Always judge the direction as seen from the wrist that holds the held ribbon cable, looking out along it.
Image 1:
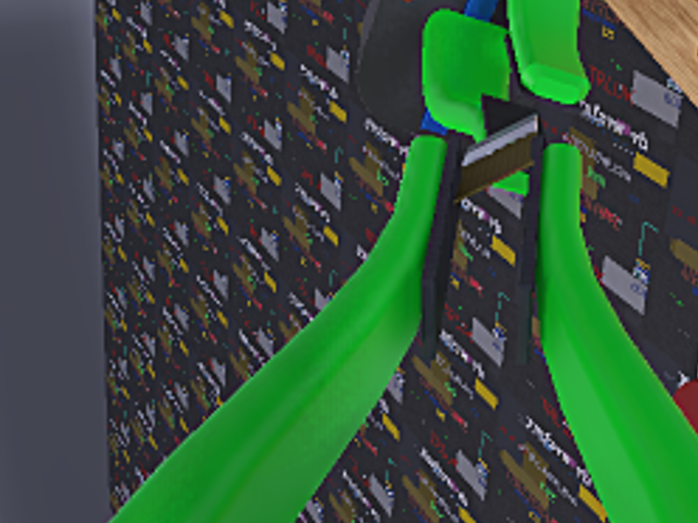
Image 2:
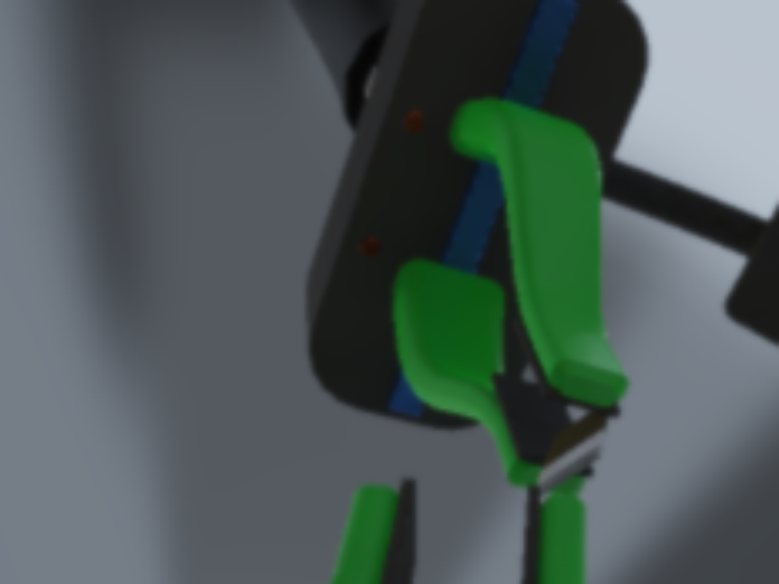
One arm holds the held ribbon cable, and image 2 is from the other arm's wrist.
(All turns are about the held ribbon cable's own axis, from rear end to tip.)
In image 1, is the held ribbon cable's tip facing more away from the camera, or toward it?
away

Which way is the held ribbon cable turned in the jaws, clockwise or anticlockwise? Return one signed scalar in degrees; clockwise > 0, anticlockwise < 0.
-31
